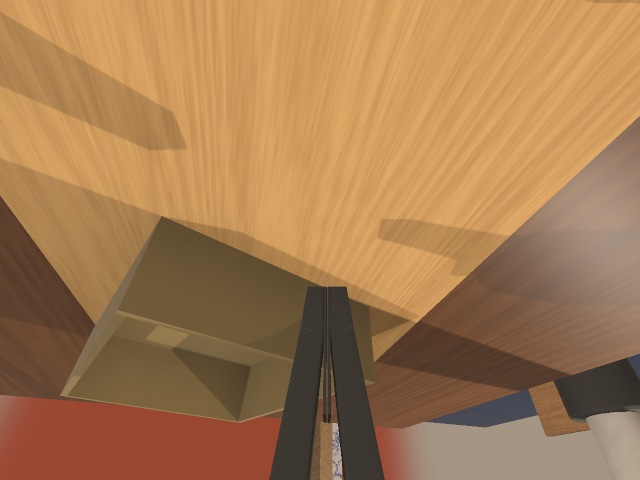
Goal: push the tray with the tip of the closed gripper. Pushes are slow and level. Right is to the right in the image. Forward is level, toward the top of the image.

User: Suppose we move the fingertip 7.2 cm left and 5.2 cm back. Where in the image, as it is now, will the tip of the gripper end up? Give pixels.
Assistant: (187, 343)

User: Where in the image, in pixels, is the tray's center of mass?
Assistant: (215, 340)

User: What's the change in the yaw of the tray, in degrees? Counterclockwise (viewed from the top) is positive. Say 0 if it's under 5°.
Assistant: 13
